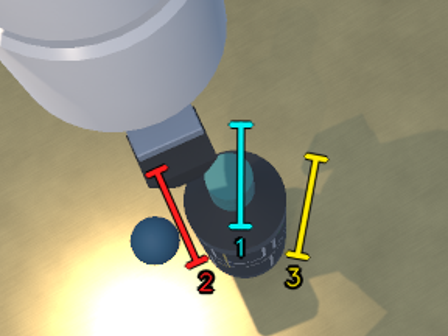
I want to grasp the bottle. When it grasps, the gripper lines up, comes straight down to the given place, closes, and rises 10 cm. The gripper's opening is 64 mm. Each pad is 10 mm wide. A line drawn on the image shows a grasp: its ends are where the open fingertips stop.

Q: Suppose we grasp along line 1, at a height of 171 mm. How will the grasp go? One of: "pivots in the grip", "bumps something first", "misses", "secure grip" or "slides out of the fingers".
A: secure grip
